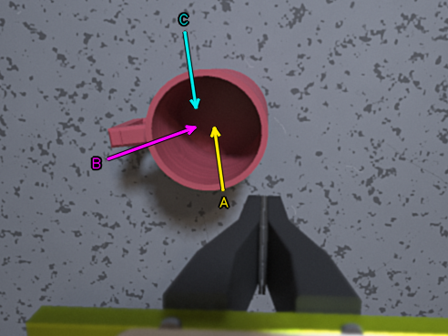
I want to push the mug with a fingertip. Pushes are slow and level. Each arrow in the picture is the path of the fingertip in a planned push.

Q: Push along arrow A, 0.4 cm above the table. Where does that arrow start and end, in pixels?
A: From (223, 190) to (214, 128)

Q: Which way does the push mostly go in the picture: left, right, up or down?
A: up

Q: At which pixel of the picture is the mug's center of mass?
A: (208, 121)

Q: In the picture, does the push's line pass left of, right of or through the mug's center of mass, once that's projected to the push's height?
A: Through it

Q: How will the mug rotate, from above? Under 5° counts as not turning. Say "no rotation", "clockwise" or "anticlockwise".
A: no rotation
